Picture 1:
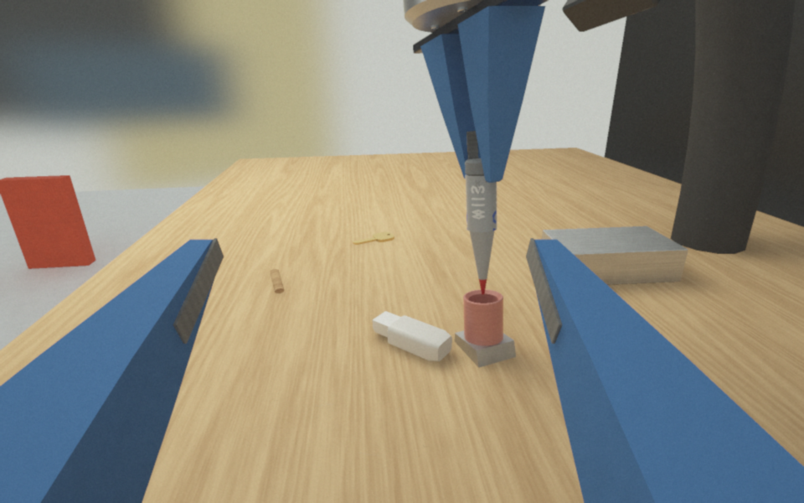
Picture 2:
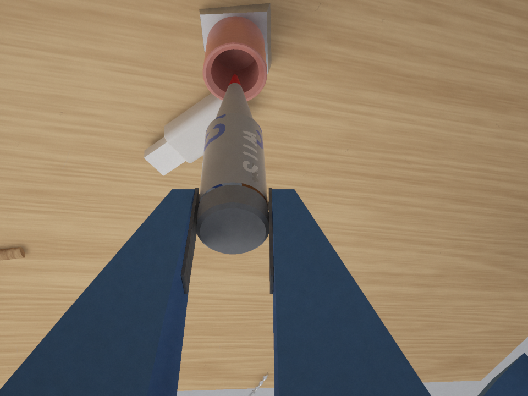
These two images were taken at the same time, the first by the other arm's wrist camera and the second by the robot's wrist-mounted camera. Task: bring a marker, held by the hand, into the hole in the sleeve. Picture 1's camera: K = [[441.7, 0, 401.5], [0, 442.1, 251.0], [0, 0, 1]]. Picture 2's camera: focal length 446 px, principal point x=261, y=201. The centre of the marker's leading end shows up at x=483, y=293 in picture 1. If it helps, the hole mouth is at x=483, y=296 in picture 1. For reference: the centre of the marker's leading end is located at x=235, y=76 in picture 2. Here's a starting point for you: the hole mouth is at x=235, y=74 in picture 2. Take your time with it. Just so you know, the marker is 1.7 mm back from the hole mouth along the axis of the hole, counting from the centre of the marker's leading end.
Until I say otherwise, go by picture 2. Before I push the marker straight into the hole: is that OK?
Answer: Yes. It's lined up and straight, so push it straight in.
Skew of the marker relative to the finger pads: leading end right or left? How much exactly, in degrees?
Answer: Left, 2 degrees
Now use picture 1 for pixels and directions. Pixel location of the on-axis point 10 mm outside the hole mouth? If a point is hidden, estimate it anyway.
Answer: x=482, y=282
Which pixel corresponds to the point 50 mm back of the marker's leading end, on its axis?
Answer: x=481, y=219
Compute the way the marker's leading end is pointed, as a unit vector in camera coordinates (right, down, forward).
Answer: [0.07, 0.96, 0.28]
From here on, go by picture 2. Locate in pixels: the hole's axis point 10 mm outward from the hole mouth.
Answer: x=234, y=86
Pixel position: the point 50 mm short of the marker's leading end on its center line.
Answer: x=234, y=149
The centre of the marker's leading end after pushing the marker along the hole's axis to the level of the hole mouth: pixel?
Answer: x=235, y=74
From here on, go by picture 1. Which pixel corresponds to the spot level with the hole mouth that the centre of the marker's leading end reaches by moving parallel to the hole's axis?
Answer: x=483, y=296
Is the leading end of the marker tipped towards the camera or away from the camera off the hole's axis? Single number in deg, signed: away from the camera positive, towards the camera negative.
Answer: 0
